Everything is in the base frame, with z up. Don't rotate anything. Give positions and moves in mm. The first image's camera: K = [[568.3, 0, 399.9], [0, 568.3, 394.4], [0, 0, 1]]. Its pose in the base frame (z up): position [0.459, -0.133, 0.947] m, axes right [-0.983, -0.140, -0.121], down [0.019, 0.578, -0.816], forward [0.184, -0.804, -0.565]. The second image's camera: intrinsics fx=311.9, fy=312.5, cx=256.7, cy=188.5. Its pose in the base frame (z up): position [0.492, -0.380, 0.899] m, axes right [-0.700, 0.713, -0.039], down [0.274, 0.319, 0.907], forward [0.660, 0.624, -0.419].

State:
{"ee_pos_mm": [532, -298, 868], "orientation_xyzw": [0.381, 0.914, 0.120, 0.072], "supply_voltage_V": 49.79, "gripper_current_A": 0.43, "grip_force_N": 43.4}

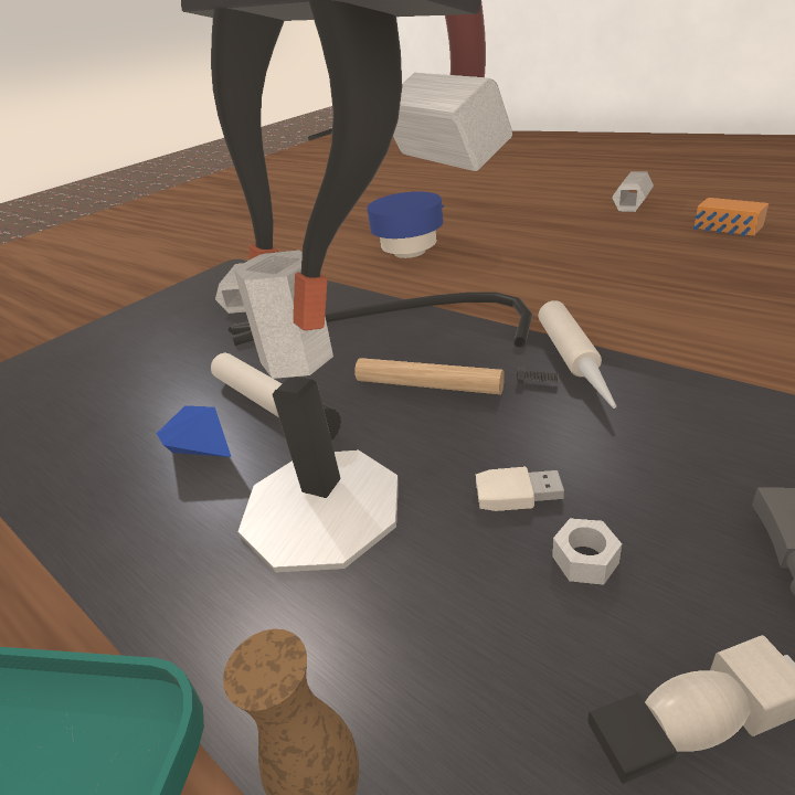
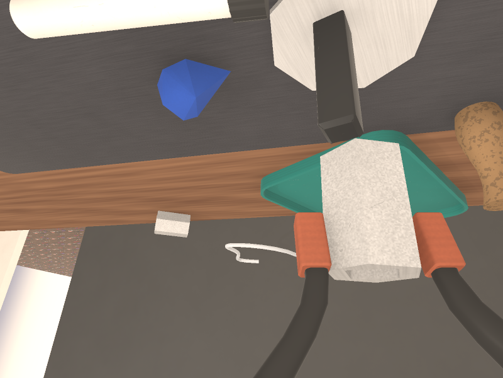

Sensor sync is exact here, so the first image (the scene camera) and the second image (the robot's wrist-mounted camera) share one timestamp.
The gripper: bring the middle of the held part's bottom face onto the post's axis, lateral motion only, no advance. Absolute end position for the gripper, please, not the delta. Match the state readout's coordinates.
[537, -300, 868]
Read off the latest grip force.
43.4 N
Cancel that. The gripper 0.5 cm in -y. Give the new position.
[532, -303, 868]
